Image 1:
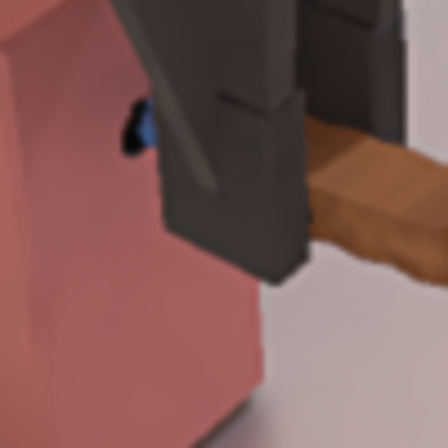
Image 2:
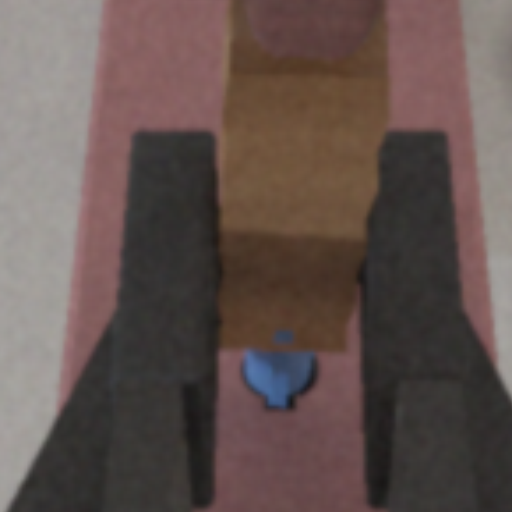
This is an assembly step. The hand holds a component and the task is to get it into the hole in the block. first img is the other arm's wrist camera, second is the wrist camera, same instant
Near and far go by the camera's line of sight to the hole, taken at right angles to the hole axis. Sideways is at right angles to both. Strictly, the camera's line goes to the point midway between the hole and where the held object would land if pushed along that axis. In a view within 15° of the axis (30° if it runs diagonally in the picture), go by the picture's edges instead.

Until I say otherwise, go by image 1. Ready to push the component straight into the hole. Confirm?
No. Swing the component's tail end 4.8° down in the image and 9.5° away from the camera, pivoting on its leading end. Move the component 1.5 mm down in the image and 1.2 mm away from the camera. Then push it straight in.
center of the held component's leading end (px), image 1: (159, 124)
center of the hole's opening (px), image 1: (140, 130)
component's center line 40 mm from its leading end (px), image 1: (436, 221)
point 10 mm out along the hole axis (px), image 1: (208, 163)
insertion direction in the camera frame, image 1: [-0.77, -0.31, 0.56]
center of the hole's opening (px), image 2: (280, 369)
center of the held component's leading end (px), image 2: (277, 367)
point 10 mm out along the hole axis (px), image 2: (279, 294)
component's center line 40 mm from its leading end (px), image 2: (304, 79)
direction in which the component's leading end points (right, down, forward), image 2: [-0.05, 0.51, 0.86]
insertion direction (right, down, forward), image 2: [0.00, 0.66, 0.75]
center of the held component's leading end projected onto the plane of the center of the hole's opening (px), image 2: (277, 387)
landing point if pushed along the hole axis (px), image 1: (140, 115)
